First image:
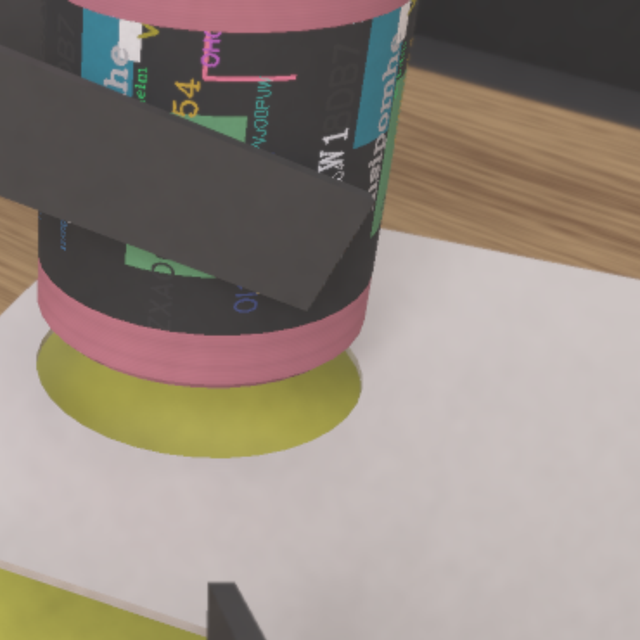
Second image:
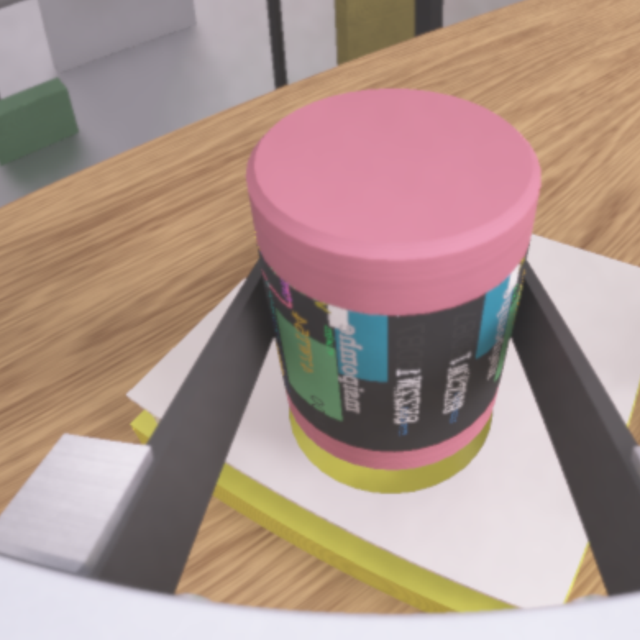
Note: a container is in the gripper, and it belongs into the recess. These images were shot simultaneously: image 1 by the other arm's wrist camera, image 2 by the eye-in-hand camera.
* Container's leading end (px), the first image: (197, 305)
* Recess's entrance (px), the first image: (197, 363)
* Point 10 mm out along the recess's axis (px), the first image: (201, 319)
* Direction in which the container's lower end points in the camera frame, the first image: [0.02, 0.83, 0.56]
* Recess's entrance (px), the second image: (391, 403)
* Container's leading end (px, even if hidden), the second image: (391, 381)
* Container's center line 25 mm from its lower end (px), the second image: (392, 325)
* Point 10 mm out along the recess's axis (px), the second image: (391, 384)
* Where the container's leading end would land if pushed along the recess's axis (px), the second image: (391, 405)
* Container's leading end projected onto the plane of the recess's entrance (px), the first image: (192, 364)
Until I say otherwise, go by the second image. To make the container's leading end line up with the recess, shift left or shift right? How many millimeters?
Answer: 0.1 mm left
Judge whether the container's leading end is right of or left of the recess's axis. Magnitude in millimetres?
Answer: 0.1 mm right
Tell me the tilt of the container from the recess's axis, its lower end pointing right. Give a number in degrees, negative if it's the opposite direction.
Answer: 0
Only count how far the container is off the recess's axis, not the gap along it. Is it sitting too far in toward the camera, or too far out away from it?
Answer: Too far in toward the camera
